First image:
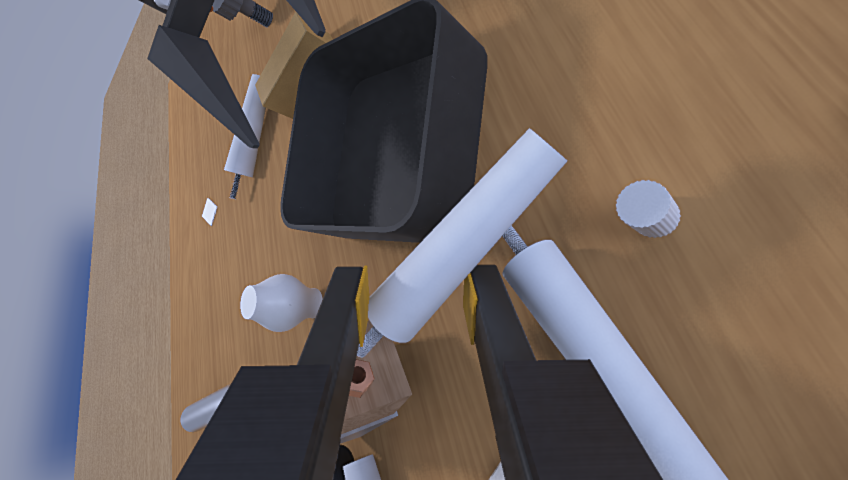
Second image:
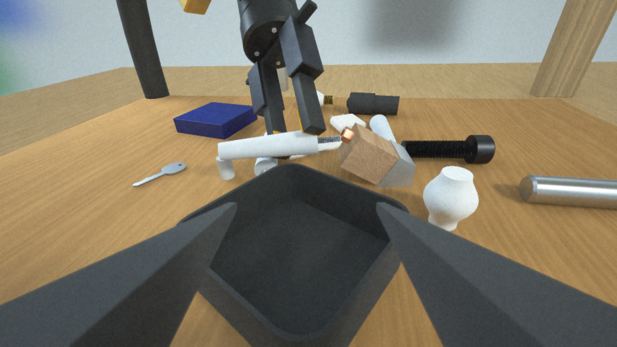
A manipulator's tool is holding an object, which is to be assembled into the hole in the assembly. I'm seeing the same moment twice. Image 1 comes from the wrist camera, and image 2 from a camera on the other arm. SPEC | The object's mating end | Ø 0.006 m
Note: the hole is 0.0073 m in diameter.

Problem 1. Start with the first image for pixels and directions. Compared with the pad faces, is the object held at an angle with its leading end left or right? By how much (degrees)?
Left, 37°
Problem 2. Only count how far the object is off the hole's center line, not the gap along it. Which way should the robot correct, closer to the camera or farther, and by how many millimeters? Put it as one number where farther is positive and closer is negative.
-8.9 mm
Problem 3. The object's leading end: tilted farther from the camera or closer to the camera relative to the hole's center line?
Closer
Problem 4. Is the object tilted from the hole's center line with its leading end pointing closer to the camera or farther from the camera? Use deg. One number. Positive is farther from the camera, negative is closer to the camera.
-28
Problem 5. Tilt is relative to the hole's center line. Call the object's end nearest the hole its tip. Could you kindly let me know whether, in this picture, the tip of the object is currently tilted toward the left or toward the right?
The tip is tilted toward the left.
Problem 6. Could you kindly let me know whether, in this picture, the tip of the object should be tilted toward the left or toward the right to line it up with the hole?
The tip should be tilted toward the right.
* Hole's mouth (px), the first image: [357, 374]
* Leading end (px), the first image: [359, 351]
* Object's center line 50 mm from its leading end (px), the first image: [430, 273]
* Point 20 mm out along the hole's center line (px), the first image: [363, 359]
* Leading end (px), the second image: [339, 138]
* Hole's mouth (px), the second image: [342, 132]
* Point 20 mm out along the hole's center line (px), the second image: [324, 123]
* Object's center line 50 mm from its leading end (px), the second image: [287, 144]
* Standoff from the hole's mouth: 1.6 mm
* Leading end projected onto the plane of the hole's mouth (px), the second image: [341, 139]
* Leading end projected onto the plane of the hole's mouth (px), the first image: [359, 353]
